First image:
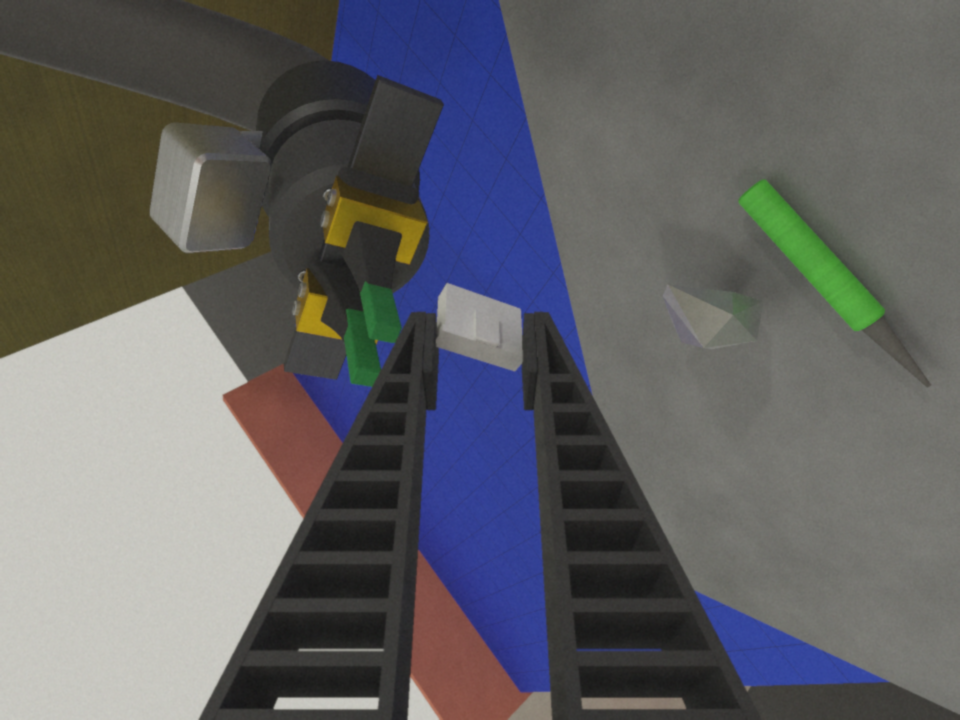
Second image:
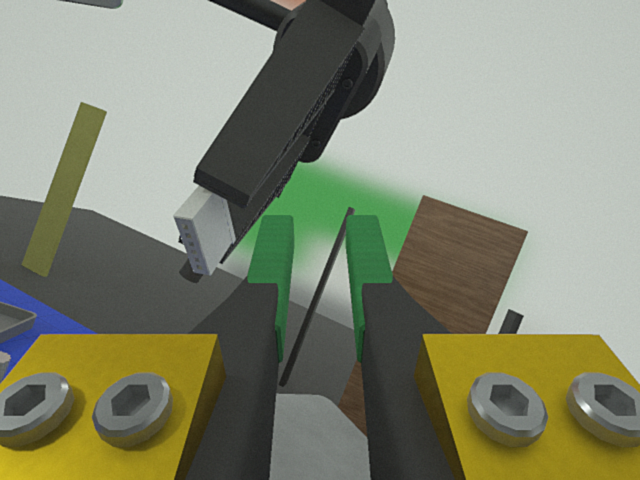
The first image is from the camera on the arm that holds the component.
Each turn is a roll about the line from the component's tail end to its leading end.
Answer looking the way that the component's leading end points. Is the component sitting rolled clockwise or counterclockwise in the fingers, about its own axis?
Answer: Clockwise
